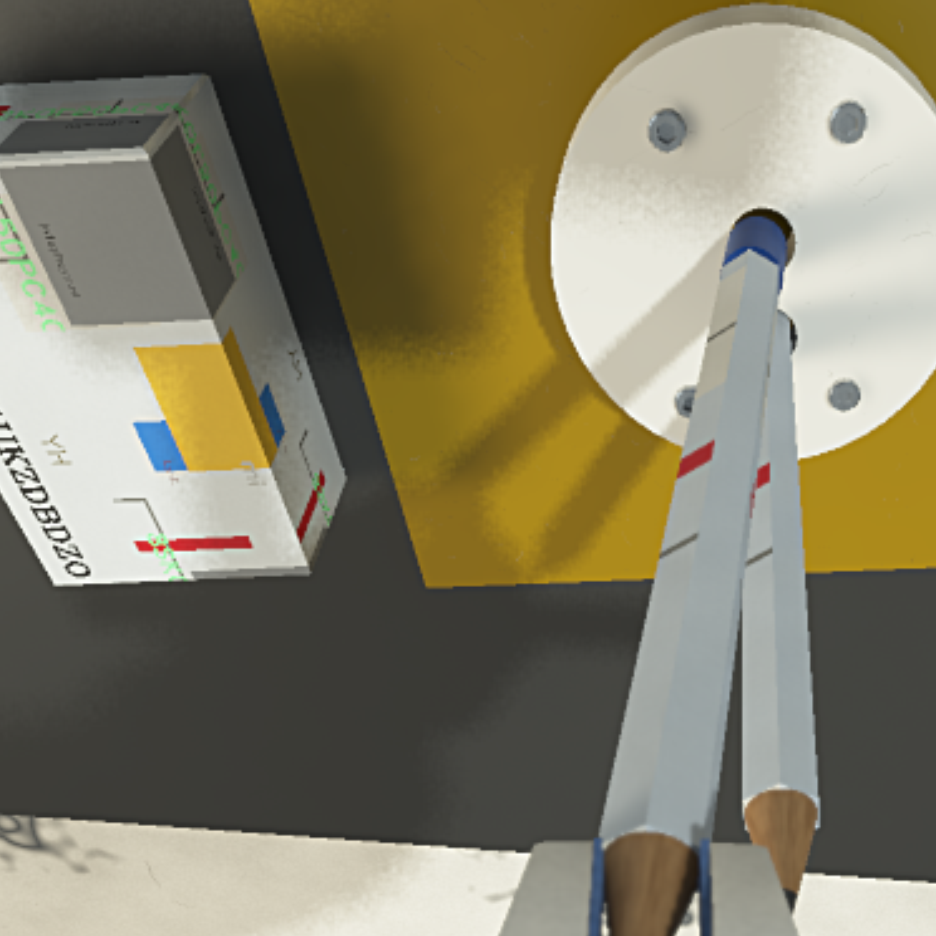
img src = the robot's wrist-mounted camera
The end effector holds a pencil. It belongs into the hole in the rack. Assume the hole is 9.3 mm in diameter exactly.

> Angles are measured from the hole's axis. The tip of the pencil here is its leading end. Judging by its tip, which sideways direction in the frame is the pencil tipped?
Right
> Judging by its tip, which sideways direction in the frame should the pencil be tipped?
Left
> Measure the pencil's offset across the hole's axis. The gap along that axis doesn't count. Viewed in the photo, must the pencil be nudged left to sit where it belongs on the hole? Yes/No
No
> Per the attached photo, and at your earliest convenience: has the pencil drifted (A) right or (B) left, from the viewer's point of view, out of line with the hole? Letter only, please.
B
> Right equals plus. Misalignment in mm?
-0.7 mm
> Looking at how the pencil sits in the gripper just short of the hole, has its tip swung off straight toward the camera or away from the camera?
Its tip has swung 4° away from the camera.
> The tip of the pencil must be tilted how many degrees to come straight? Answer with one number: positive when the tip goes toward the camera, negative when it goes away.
+4°
